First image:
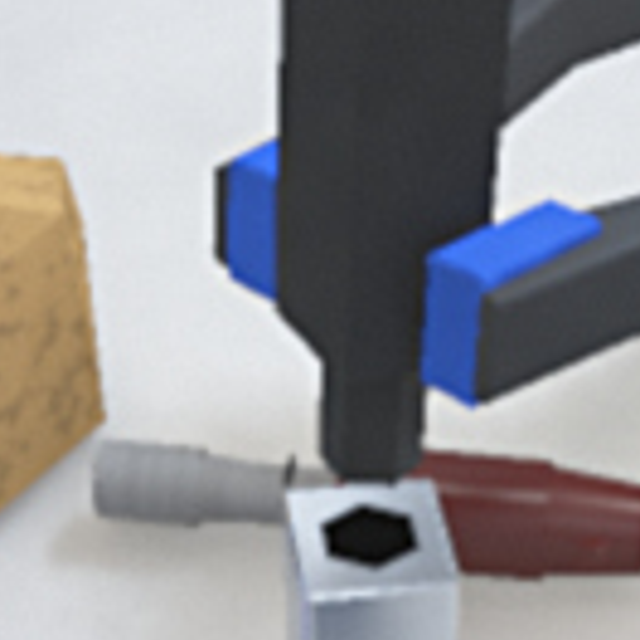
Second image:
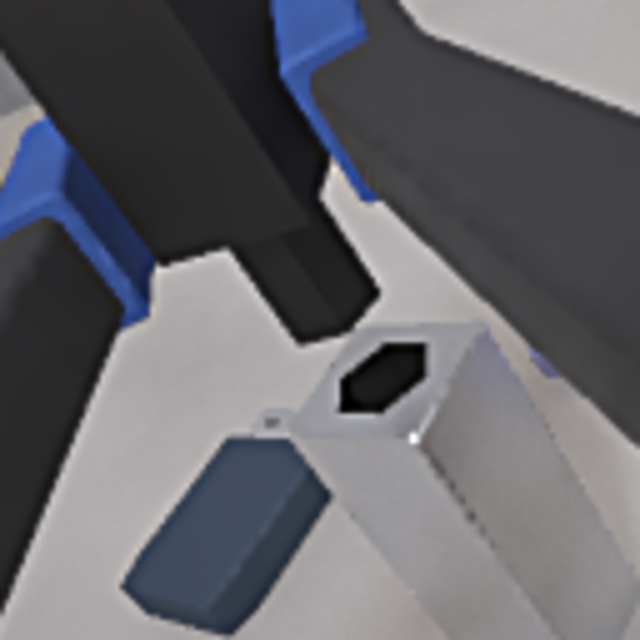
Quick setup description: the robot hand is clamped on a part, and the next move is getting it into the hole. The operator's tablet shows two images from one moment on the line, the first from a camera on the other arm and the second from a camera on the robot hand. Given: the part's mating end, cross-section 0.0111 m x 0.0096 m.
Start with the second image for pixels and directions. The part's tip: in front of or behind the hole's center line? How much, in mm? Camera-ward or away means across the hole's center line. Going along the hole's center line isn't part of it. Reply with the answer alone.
behind, 0.1 mm
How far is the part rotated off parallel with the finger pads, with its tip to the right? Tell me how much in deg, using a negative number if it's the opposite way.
0
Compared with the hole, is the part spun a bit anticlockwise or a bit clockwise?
anticlockwise
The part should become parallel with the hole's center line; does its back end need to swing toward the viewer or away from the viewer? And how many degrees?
away, 4°
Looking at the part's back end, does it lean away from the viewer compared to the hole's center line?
no
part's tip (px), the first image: (369, 461)
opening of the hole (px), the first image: (369, 535)
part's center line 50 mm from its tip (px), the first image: (393, 8)
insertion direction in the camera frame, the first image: [0.01, 0.85, 0.52]
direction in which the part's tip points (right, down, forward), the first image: [-0.03, 0.88, 0.47]
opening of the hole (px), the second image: (382, 377)
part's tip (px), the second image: (334, 308)
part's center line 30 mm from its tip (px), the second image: (169, 64)
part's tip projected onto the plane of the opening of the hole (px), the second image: (381, 377)
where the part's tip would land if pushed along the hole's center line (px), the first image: (369, 536)
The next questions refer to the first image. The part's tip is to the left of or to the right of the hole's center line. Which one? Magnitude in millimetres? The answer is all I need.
0.0 mm
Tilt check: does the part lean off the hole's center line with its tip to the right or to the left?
left
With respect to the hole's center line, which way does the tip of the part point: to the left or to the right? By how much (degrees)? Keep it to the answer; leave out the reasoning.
left, 2°
